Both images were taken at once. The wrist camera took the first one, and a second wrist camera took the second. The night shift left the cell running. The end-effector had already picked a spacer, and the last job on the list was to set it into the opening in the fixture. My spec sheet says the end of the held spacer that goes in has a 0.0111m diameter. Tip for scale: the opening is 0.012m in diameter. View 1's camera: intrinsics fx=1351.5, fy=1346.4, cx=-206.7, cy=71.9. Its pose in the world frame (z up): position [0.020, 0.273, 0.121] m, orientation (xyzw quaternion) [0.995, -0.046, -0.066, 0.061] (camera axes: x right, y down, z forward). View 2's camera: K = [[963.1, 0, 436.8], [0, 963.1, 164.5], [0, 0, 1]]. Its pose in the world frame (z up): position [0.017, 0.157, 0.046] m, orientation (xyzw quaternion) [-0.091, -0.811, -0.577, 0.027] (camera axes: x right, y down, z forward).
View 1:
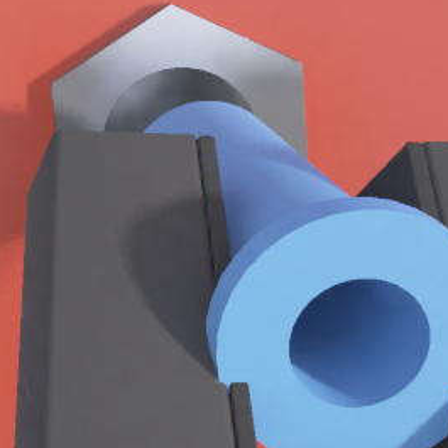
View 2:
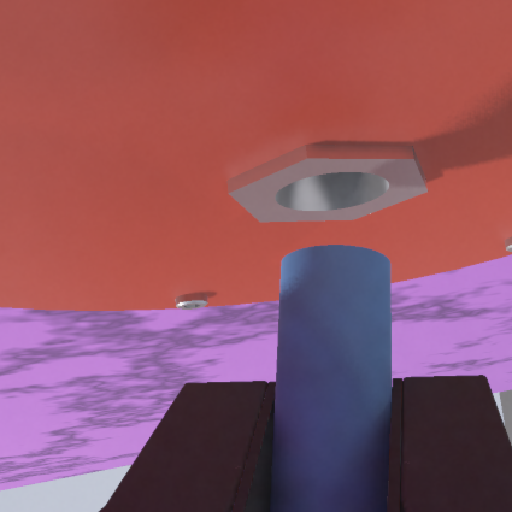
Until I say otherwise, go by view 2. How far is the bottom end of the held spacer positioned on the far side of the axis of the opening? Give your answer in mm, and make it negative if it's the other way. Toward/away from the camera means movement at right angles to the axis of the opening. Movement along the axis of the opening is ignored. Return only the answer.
-1
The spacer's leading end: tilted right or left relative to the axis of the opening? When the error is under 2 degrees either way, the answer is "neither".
right
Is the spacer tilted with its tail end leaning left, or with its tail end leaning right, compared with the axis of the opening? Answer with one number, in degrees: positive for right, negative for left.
-7
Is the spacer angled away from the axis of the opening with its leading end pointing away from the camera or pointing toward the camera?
away
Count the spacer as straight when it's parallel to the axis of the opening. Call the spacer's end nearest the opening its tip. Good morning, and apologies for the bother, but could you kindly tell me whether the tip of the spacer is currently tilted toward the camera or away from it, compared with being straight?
Away
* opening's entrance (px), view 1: (180, 142)
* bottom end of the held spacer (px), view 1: (203, 173)
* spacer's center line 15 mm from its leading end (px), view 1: (272, 249)
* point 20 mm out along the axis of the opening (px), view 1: (228, 198)
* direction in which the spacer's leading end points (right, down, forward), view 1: [0.01, -0.24, 0.97]
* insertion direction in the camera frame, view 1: [0.13, -0.13, 0.98]
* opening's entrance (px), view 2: (332, 192)
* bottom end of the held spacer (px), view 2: (336, 264)
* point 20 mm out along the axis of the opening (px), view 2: (355, 383)
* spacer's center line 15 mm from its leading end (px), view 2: (333, 413)
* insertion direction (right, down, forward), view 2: [-0.15, -0.93, 0.33]
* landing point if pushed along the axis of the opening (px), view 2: (327, 190)
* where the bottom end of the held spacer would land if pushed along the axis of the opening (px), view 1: (185, 153)
